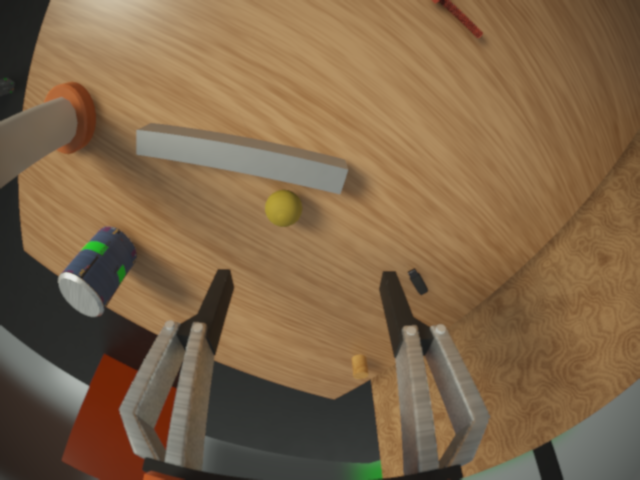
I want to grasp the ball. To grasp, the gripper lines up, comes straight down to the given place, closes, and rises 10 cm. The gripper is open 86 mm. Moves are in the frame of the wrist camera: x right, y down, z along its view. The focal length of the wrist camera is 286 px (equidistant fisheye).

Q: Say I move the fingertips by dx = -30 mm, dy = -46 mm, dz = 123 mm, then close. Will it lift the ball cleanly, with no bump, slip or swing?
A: No.

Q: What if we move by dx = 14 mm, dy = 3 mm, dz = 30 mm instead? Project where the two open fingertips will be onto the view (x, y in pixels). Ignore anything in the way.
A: (264, 277) and (390, 278)

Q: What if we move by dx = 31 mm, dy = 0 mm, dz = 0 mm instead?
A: (285, 280) and (430, 279)

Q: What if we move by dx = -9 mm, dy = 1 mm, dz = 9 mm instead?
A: (223, 278) and (363, 280)

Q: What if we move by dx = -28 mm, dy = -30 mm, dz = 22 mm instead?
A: (203, 228) and (331, 229)
